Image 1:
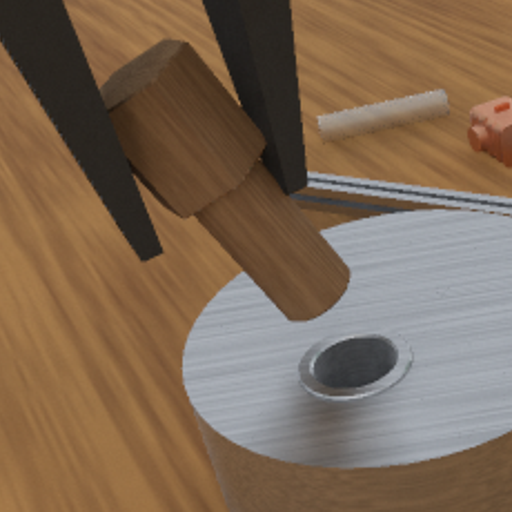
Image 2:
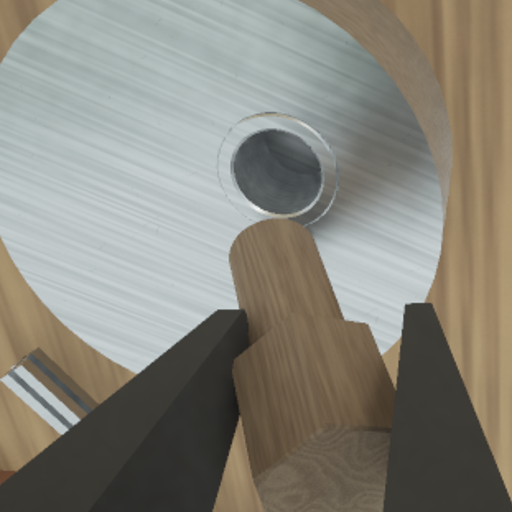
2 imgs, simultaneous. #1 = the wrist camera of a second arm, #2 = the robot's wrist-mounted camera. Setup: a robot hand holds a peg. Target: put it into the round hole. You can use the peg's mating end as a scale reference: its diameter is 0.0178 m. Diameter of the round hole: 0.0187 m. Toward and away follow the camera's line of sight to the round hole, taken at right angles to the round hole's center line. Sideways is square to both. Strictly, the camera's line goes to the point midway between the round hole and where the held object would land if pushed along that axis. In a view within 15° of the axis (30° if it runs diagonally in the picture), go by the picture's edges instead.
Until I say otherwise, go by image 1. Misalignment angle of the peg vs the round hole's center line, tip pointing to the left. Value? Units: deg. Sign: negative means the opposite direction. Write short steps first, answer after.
Tip at (320, 295)
50 mm back along its center line: (172, 124)
If it were straight, that would be at (269, 87)
The difference has a component of 104.4 px to the left
At about 5.14 px/mm, that's 104.4 / 5.14 = 20.3 mm
Its rear end leans asin(20.3 / 50) = 24° that way, so its tip points to the right
Answer: -24
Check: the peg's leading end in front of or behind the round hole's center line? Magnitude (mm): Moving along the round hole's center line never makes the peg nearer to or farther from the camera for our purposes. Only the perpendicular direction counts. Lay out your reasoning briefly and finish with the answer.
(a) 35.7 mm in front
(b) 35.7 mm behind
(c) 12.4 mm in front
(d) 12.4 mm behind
Image 1: tip at (320, 295), round hole at (354, 360)
Image 2: tip at (272, 253), round hole at (277, 174)
Let g be the gap along the axis, d the offset away from image 1's camera, and s the offset to the right in image 1
s ≈ -4.0 mm
In image 1 it looks 15.9 mm out along the axis: 0.81 g + 0.59 d + 0.01 s = 15.9
In image 2 it looks 13.9 mm out along the axis: 0.43 g + 0.85 d + 0.31 s = 13.9
Solving: g = 10.6 mm, d = 12.4 mm
Answer: d
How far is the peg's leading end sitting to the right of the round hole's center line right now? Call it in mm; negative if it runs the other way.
-4.0
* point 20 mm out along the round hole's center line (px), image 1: (337, 285)
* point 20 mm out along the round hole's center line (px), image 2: (251, 212)
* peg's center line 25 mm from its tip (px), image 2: (295, 328)
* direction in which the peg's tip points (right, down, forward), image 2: [-0.33, -0.59, 0.74]
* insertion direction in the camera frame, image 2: [0.06, -0.49, 0.87]
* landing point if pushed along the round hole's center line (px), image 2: (284, 231)
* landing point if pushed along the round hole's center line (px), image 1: (329, 333)
